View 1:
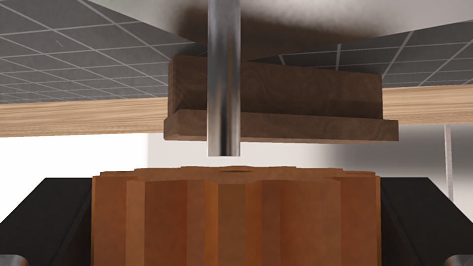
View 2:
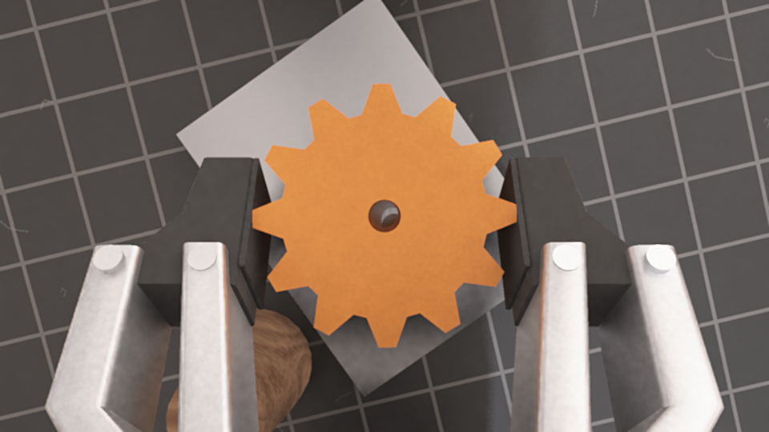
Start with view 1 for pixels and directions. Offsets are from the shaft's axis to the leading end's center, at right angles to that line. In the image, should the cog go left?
Yes

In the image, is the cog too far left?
No

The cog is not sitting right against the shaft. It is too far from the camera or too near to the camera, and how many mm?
Too far from the camera, by 2.7 mm.

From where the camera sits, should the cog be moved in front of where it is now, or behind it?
in front

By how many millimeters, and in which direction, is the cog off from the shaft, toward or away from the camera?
2.7 mm away from the camera

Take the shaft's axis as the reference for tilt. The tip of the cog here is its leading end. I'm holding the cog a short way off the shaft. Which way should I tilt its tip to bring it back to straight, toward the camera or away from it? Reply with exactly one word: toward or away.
away

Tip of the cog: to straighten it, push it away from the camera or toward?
Away

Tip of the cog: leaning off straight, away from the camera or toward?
Toward
